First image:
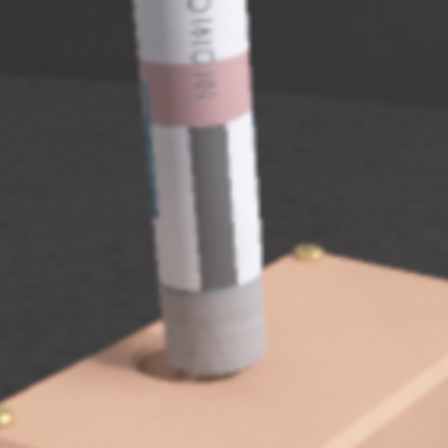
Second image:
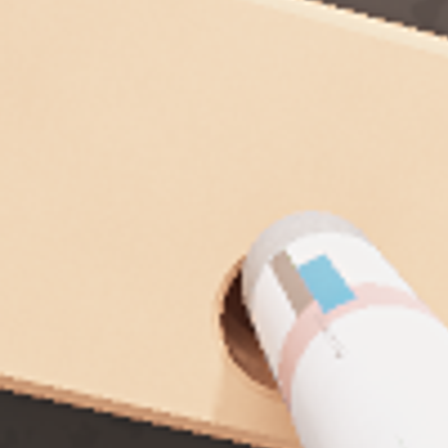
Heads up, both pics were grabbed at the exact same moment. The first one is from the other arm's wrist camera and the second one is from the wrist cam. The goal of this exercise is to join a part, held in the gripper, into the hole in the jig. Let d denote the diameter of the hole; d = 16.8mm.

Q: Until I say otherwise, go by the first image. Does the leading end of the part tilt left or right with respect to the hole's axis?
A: Right
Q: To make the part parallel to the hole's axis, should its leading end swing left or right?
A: Left
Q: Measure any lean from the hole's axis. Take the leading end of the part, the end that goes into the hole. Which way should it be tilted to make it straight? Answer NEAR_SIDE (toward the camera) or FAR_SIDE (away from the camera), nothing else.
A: NEAR_SIDE
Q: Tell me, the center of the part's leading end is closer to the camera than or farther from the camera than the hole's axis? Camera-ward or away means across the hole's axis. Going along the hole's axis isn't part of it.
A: Closer
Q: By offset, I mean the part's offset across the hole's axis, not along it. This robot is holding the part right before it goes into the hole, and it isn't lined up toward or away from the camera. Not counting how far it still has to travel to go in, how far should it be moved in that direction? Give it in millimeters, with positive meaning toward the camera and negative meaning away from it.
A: -3 mm
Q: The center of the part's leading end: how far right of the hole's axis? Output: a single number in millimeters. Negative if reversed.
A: 4
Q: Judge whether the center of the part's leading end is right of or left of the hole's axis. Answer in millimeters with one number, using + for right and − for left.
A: 4
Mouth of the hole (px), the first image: (189,360)
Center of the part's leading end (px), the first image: (216,357)
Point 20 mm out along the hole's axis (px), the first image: (191,238)
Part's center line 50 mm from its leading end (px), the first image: (192,40)
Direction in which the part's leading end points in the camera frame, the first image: [0.04, 0.89, 0.46]
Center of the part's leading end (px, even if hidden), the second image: (310,279)
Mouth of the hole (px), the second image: (295,322)
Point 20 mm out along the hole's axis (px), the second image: (304,352)
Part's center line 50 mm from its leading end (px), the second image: (386,401)
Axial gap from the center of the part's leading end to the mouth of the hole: 2 mm
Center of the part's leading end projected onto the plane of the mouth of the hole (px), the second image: (309,277)
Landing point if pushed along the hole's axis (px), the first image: (216,368)
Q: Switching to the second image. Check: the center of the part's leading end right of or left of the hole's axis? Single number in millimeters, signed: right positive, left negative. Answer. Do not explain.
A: 2
